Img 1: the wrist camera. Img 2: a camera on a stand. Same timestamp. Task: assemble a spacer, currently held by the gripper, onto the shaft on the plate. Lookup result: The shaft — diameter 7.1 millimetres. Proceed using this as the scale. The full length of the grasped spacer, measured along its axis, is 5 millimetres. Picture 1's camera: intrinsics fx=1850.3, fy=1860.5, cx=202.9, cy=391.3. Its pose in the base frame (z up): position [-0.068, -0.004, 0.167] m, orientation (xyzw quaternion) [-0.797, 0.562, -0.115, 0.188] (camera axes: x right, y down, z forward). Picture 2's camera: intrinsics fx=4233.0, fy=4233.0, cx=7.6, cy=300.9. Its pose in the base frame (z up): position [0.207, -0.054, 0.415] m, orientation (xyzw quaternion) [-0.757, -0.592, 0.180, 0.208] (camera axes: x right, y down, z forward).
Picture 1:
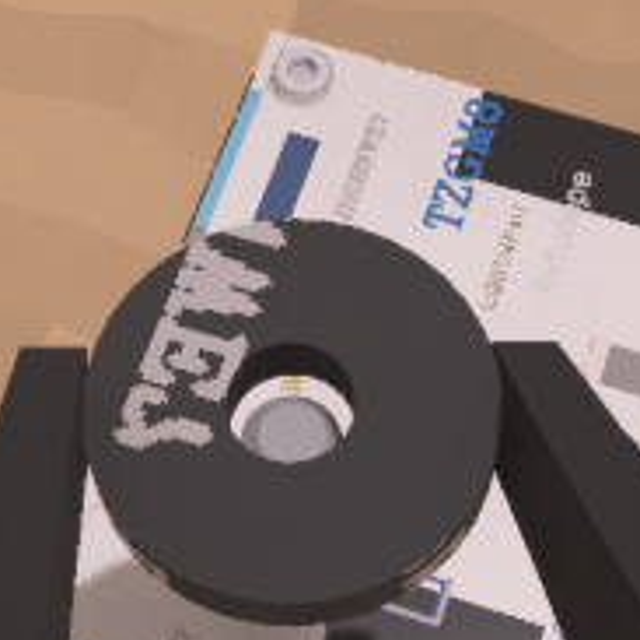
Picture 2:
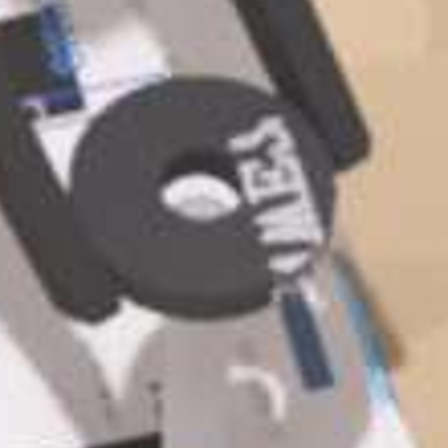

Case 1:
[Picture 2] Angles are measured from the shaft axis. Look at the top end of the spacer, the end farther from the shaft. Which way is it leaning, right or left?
Right
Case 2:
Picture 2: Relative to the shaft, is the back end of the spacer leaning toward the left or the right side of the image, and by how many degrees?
Toward the right side, 2 degrees
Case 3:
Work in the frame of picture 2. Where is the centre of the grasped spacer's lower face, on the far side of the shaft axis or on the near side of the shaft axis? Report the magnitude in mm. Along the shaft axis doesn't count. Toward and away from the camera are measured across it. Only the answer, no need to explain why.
far side, 0.1 mm
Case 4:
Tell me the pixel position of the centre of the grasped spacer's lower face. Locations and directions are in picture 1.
(292, 432)
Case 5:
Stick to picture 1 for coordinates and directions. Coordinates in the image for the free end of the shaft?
(291, 435)
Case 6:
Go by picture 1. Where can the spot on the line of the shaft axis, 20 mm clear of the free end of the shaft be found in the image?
(297, 293)
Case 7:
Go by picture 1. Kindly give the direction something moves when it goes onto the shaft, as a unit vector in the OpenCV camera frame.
[0.03, 0.43, 0.90]
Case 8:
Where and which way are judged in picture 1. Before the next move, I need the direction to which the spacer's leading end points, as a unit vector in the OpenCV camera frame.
[0.07, 0.43, 0.90]
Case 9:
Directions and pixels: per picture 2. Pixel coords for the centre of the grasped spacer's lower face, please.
(199, 211)
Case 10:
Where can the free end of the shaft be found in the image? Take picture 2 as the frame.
(200, 216)
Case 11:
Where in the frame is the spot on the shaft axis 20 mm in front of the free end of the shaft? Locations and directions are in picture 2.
(203, 105)
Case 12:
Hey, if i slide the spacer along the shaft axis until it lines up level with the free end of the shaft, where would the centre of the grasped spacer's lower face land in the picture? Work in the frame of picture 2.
(199, 215)
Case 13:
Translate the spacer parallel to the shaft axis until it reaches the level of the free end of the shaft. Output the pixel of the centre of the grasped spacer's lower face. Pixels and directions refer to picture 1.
(292, 437)
